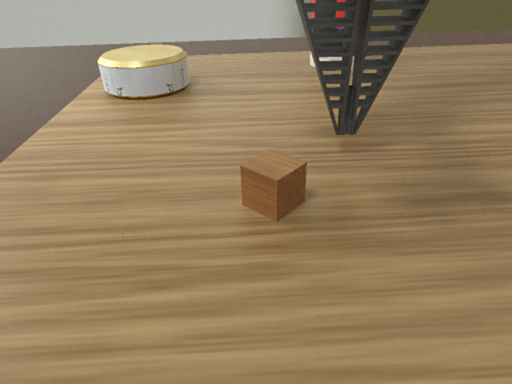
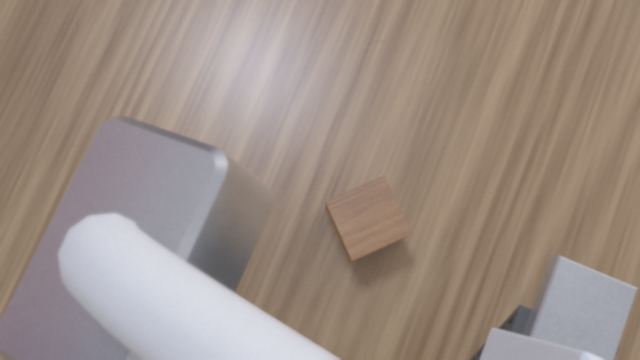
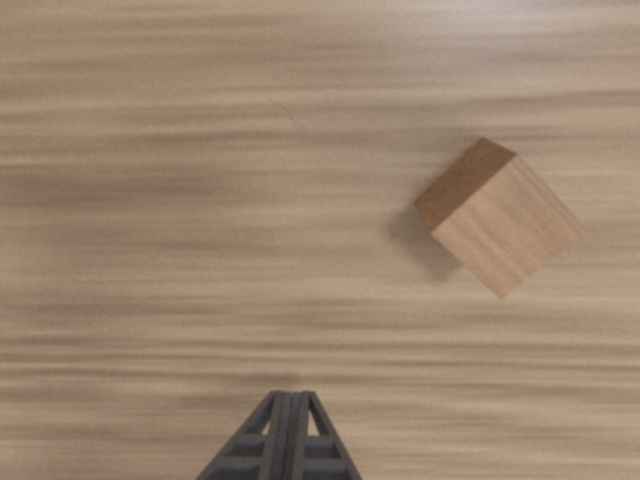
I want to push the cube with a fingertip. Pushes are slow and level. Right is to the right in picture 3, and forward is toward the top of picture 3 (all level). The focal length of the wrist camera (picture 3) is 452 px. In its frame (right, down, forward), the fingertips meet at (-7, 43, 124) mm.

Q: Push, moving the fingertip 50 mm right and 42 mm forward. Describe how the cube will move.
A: It slides, and turns counterclockwise by about 35° (seen from above).

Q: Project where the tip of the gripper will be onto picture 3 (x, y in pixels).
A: (498, 260)

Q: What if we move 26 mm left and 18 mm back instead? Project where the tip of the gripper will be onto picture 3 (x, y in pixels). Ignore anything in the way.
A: (206, 447)

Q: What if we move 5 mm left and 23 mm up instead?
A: (261, 466)
